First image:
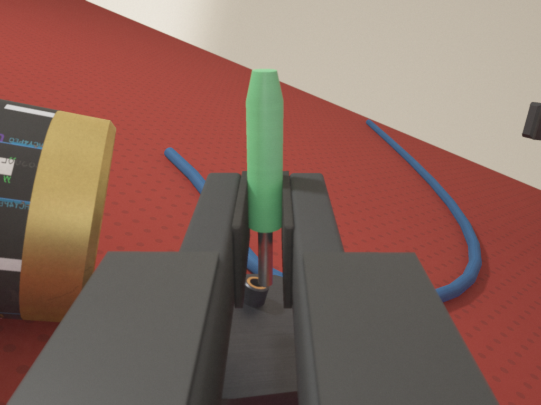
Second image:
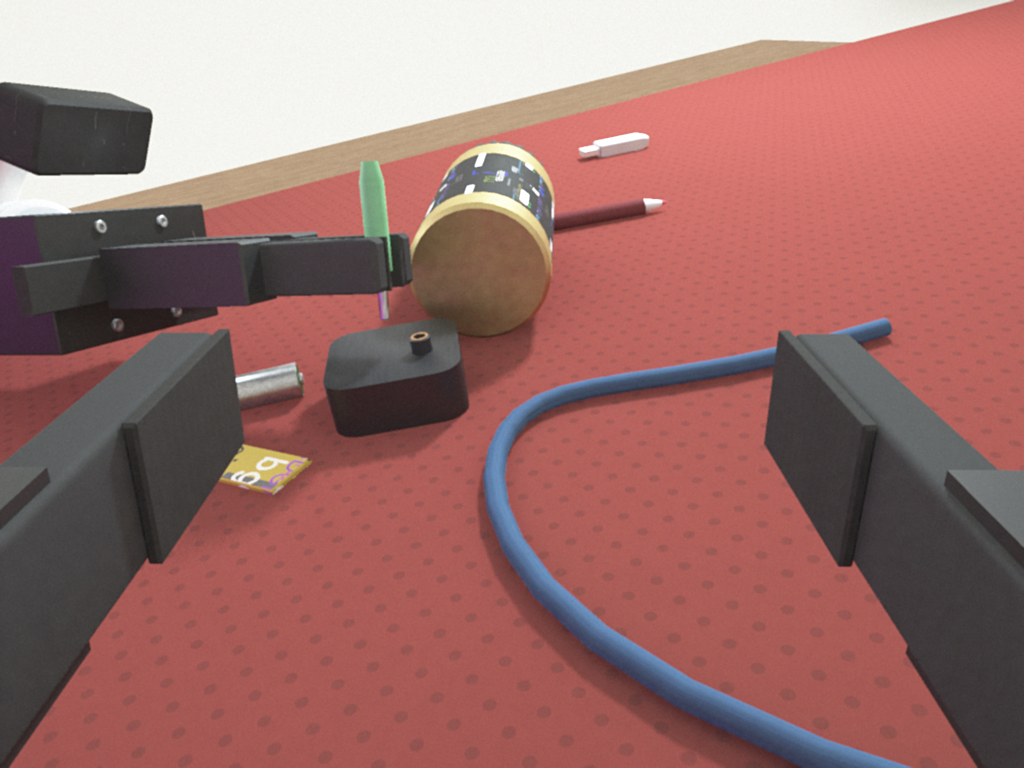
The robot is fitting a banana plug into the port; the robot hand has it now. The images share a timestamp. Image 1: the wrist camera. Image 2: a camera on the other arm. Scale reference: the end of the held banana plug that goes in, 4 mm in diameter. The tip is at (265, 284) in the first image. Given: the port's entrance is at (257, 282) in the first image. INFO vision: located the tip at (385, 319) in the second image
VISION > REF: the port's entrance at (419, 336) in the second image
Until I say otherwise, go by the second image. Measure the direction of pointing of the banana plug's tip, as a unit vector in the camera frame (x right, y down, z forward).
[0.07, 0.97, 0.23]

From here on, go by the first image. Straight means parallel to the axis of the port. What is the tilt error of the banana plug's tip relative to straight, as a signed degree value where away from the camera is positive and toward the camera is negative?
+3°

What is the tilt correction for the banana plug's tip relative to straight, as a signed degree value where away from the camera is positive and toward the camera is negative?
-3°

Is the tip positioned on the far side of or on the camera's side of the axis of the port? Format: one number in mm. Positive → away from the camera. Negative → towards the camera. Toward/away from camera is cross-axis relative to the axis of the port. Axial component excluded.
-12

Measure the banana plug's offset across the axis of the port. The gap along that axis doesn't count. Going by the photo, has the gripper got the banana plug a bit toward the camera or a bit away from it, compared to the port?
A bit toward the camera, 12 mm.

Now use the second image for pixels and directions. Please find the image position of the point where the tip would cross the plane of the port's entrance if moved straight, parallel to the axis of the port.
(389, 337)

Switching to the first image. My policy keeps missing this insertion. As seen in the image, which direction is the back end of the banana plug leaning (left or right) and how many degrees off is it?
Left, 15 degrees

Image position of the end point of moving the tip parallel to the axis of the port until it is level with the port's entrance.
(258, 306)

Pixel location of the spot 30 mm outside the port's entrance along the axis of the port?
(284, 193)

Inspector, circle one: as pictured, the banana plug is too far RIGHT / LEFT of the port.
Right

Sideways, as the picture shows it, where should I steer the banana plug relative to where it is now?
Further left

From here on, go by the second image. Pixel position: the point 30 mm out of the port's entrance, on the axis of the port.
(403, 260)

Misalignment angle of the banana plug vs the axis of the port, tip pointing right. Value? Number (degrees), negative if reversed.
-7

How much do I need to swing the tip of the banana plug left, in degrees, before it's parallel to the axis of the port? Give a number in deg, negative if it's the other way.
-7
